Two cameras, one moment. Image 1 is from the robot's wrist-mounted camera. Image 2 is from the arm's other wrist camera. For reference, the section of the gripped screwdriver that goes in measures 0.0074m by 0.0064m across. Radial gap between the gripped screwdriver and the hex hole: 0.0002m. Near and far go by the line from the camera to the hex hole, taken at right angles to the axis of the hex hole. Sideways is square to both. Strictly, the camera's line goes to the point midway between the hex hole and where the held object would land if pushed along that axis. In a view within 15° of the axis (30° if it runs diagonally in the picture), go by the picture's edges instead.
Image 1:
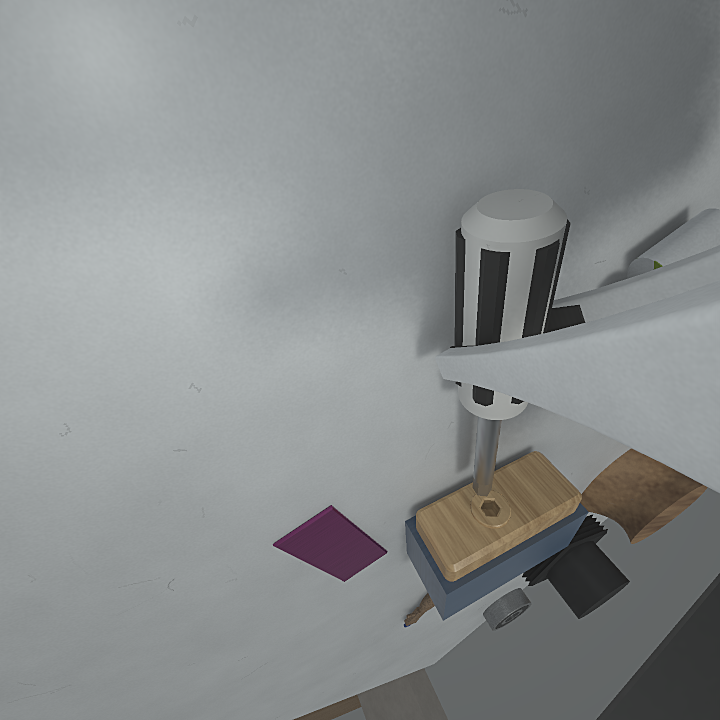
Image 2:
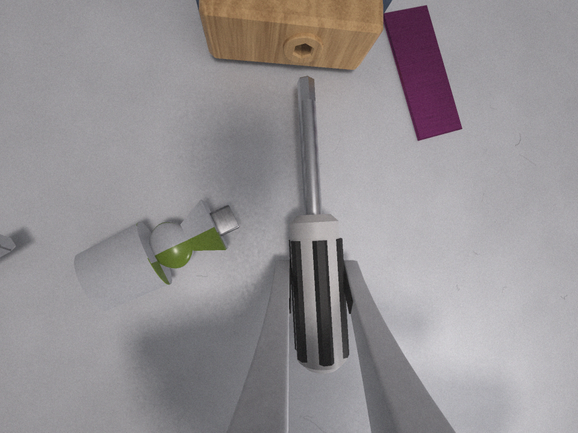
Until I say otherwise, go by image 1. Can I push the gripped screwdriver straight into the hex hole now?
Not yet. Swing the gripped screwdriver's back end 2° right and 2° away from the camera, pivoting on its tip. Roll it 5° counterclockwise, as seen from its back end. Shift the gripped screwdriver 4.8 mm right and 1.6 mm toward the camera. Then slide it straight in.
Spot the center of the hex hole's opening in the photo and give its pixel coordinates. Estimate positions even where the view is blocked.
x=490, y=507
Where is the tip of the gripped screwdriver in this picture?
x=481, y=489
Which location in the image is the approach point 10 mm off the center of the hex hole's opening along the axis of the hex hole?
x=493, y=495
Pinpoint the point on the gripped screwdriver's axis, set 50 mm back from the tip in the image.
x=490, y=413
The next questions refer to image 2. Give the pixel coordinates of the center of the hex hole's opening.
x=303, y=51
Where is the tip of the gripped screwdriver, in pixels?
x=305, y=79
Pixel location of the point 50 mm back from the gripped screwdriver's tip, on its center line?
x=312, y=198
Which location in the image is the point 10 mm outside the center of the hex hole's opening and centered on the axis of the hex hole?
x=303, y=75
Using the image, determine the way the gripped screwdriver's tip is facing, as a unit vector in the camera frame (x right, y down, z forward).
[-0.06, -1.00, 0.02]
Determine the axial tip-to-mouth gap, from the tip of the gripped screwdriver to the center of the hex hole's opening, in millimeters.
9.0 mm
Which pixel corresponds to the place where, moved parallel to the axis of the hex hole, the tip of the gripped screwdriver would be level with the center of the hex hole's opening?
x=305, y=58
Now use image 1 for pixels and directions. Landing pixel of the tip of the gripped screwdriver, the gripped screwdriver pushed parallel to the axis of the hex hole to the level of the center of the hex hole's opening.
x=479, y=499
